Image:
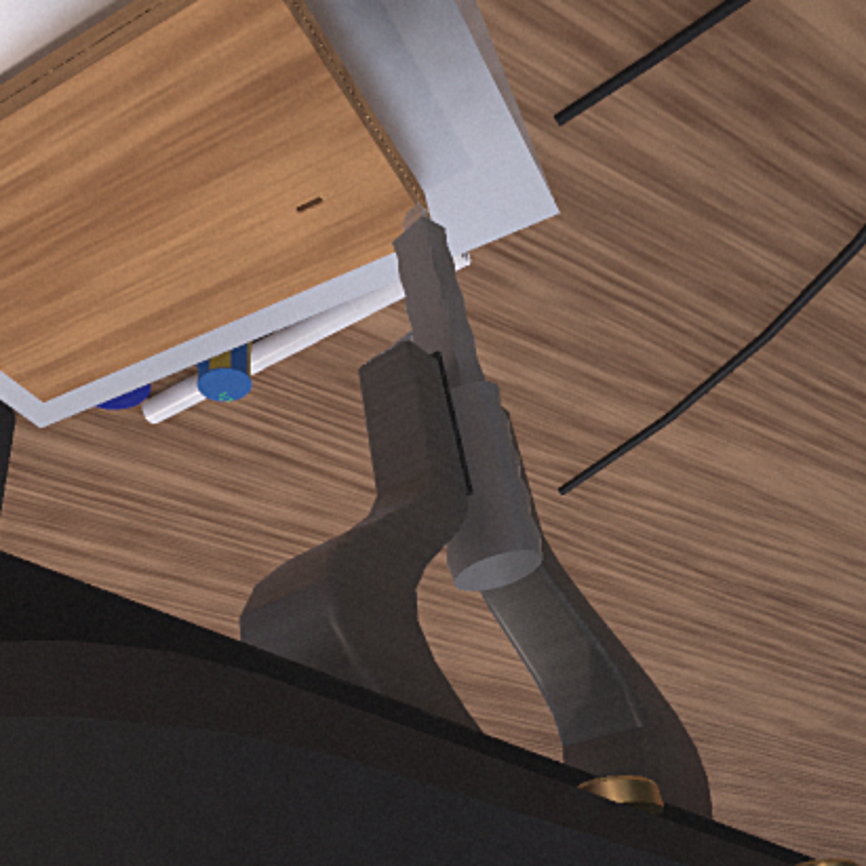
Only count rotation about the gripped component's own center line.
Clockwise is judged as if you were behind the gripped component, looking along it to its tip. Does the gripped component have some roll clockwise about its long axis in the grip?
no
